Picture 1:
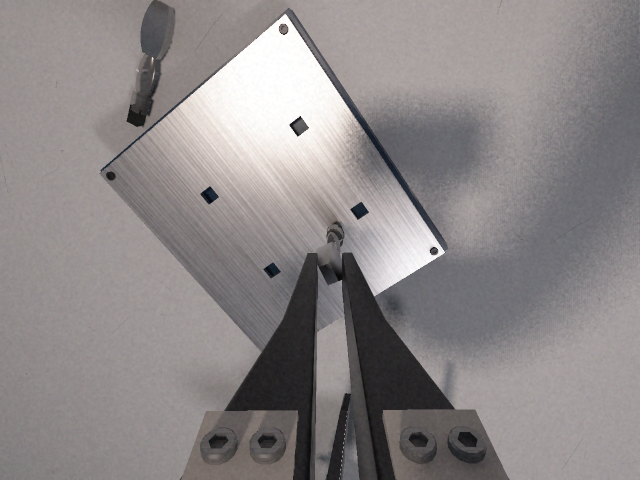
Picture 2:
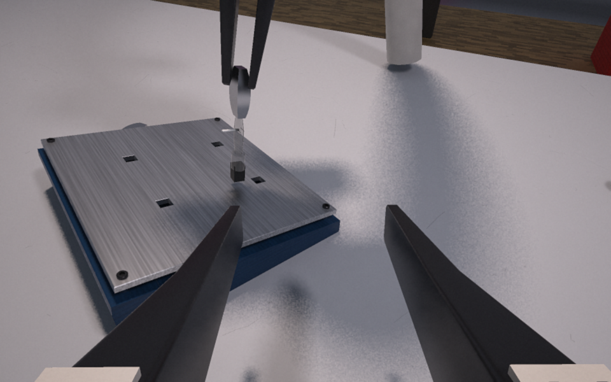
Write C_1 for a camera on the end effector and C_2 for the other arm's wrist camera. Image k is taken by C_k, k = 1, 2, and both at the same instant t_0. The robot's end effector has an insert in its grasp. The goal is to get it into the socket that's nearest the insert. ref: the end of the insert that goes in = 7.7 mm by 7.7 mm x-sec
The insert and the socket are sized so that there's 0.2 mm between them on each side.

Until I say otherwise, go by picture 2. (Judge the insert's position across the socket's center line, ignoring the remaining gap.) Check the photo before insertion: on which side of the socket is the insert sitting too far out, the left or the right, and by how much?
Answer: The left, 14.5 mm

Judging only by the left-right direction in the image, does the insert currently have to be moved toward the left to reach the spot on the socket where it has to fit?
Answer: No

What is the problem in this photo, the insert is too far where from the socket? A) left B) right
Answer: A

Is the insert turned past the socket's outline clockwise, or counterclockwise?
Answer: clockwise

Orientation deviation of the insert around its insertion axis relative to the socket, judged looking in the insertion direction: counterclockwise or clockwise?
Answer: clockwise

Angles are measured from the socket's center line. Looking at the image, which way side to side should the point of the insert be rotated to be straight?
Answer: Left

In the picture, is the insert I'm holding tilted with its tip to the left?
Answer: No

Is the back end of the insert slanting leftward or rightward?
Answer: It slants leftward.

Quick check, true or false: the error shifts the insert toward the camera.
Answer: True

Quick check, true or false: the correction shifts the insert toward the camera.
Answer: False

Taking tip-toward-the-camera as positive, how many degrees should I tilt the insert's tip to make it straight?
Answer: -4 degrees

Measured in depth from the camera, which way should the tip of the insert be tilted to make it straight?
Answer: Away from the camera

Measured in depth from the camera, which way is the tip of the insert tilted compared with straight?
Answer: Toward the camera

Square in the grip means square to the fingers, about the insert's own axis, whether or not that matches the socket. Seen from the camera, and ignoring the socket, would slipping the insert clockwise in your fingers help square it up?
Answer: Yes

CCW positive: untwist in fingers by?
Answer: -25°

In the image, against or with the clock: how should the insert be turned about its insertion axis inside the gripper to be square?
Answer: with the clock
